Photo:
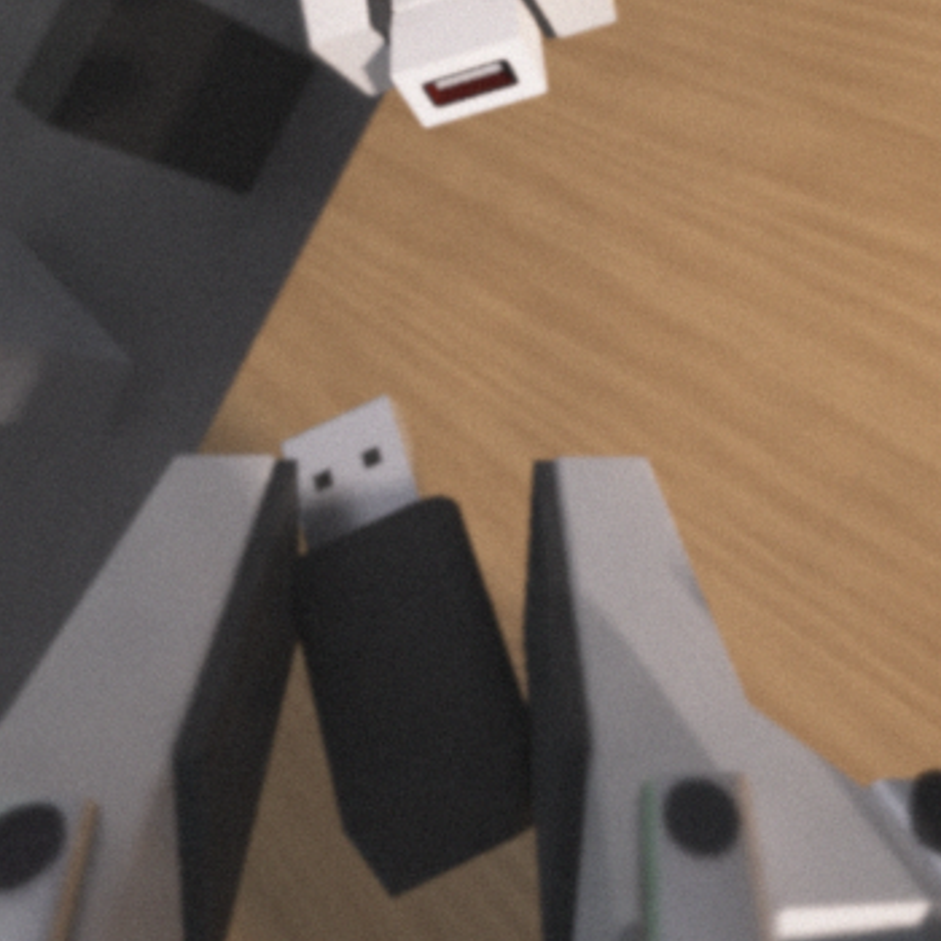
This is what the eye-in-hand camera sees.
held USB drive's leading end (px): (341, 422)
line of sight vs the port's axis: 46 degrees
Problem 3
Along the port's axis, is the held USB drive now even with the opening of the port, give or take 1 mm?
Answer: no
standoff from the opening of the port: 50.6 mm
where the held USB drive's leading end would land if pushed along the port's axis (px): (358, 80)
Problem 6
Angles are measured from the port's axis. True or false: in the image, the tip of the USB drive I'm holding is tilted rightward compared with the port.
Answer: False
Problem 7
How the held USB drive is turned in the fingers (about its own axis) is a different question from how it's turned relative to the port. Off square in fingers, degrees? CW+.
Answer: -17°
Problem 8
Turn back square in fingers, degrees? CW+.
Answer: +17°
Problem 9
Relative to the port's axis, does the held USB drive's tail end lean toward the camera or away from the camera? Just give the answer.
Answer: away
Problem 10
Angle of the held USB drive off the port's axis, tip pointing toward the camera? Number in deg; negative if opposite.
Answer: 3
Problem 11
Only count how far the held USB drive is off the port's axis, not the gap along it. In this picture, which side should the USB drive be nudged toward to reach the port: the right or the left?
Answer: It should be nudged toward the right.
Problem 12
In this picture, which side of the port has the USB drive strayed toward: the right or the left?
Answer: It has strayed toward the left.
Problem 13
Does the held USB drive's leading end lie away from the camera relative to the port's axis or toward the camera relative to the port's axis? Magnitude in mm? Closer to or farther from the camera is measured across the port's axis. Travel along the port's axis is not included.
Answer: toward, 0.5 mm
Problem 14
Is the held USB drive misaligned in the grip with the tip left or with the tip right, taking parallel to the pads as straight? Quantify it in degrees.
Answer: left, 21 degrees
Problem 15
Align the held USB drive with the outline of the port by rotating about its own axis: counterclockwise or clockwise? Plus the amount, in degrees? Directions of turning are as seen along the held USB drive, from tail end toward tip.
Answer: counterclockwise, 6 degrees
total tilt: 17 degrees
